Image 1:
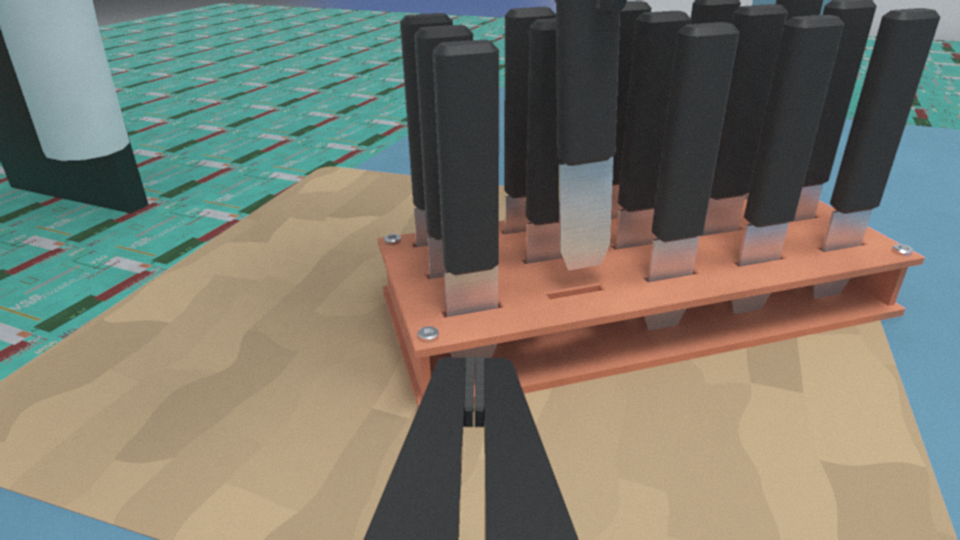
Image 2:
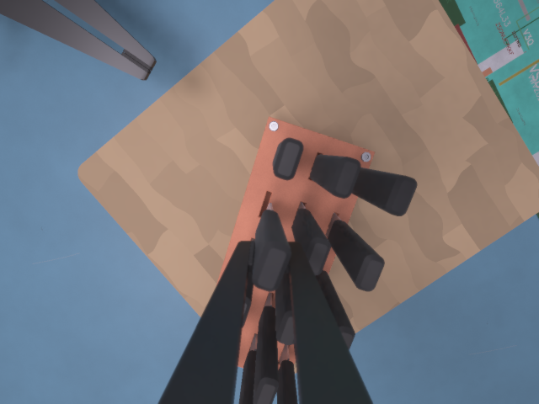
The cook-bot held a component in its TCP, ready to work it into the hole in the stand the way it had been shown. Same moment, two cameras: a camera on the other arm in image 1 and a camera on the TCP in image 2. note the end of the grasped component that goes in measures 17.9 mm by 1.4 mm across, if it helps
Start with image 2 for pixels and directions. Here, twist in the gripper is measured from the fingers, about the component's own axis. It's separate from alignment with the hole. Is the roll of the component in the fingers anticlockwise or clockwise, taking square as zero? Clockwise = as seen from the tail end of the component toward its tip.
clockwise
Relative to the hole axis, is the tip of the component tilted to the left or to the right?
left
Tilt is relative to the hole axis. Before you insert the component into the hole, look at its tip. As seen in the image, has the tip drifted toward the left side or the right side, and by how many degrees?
The left side, 2 degrees
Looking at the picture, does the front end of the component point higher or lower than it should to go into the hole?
lower
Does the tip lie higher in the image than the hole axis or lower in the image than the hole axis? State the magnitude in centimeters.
0.42 cm lower
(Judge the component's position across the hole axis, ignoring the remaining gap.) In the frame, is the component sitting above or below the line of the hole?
Below
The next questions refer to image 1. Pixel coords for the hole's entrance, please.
(575, 291)
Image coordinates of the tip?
(584, 267)
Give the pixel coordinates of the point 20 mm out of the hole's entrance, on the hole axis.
(578, 241)
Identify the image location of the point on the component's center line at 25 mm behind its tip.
(585, 201)
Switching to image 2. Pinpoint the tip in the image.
(265, 212)
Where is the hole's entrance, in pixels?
(265, 204)
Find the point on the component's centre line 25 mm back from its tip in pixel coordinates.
(266, 219)
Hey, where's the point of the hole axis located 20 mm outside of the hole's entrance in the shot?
(264, 210)
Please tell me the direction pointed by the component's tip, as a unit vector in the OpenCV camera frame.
[-0.03, -0.13, 0.99]
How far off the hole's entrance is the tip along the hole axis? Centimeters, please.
0.82 cm
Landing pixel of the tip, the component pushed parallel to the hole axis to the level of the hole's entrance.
(266, 210)
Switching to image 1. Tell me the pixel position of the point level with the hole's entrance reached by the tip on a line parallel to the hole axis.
(583, 286)
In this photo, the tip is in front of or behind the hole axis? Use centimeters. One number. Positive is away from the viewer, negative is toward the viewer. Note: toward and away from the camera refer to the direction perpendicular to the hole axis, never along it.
0.33
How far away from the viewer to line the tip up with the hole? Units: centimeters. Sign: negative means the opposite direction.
-0.33
